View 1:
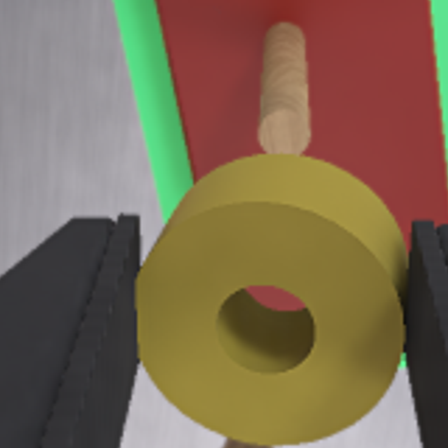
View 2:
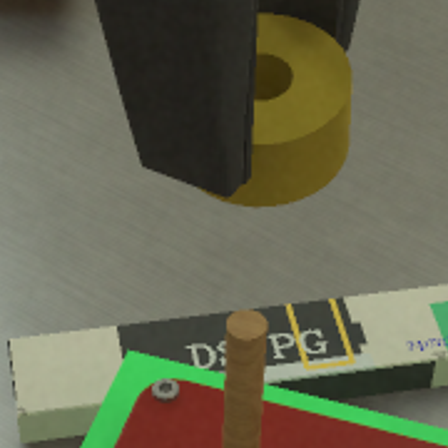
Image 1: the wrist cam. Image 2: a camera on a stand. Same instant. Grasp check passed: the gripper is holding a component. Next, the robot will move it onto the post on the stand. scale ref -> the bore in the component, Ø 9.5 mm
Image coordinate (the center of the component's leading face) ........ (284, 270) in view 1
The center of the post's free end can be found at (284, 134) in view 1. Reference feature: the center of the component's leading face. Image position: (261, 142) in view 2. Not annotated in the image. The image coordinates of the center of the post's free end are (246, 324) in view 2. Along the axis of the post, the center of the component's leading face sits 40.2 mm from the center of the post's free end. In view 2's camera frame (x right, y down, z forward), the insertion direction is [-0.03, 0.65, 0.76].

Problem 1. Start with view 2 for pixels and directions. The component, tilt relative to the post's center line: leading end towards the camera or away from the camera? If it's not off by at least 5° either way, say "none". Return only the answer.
away

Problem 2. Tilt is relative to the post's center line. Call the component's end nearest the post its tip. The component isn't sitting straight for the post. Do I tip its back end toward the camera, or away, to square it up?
Away

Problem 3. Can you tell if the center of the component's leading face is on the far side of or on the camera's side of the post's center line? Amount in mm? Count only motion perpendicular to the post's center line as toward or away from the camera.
camera's side, 0.5 mm
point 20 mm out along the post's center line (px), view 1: (284, 189)
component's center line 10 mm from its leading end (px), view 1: (270, 315)
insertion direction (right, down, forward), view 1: [0.00, -0.44, 0.90]
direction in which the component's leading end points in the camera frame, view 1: [0.14, -0.44, 0.89]
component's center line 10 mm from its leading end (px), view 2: (260, 92)
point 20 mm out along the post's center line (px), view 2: (250, 238)
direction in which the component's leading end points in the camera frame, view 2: [0.03, 0.55, 0.83]
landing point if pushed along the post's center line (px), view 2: (252, 326)
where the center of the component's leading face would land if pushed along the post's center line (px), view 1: (284, 142)

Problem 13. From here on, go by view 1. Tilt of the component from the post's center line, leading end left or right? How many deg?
right, 8°

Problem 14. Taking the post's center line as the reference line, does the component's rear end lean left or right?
left
